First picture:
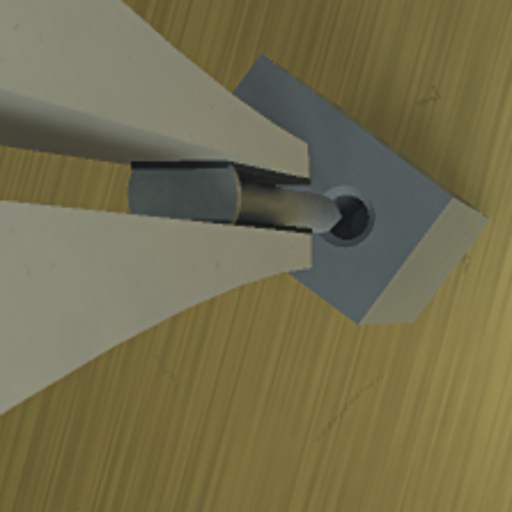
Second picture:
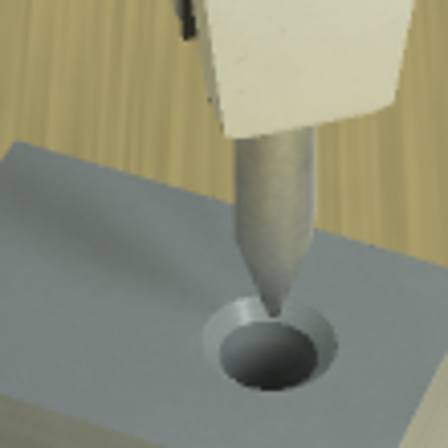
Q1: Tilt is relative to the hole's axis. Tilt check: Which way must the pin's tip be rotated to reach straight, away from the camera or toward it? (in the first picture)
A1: The tip must be rotated 2.4° away from the camera.
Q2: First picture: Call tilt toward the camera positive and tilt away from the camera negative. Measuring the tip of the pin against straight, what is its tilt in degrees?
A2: +2.4°
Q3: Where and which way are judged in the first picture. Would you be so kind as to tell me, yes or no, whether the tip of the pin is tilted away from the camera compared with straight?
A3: No
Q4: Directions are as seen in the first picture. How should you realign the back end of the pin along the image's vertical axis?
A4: Tilt it up
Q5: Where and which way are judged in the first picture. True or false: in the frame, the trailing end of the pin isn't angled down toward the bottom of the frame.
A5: False
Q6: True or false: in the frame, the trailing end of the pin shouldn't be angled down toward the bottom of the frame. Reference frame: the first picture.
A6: True
